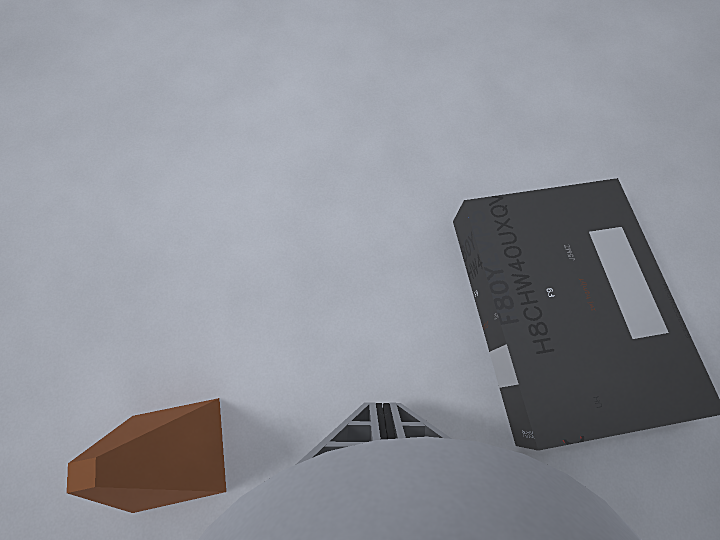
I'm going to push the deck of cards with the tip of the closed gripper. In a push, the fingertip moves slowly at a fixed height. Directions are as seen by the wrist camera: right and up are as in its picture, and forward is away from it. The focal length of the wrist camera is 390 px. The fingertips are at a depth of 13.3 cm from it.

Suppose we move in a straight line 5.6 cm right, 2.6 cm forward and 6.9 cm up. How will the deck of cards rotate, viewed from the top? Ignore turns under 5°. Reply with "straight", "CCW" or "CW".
CW
